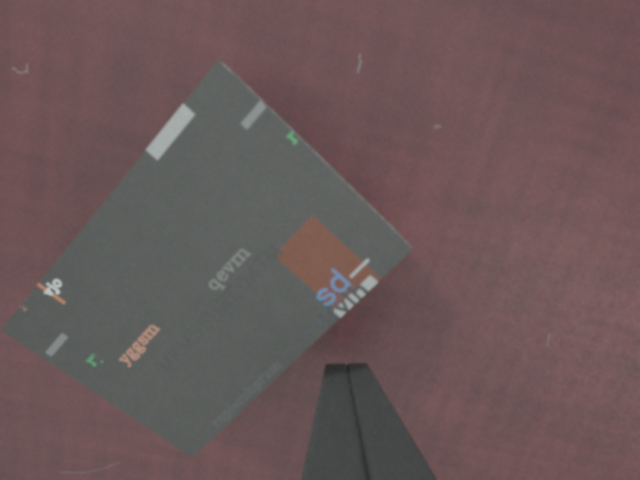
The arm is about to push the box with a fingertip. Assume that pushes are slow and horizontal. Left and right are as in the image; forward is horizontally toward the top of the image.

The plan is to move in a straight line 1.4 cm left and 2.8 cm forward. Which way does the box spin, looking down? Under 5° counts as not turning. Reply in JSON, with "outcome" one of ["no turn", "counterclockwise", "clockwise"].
{"outcome": "counterclockwise"}
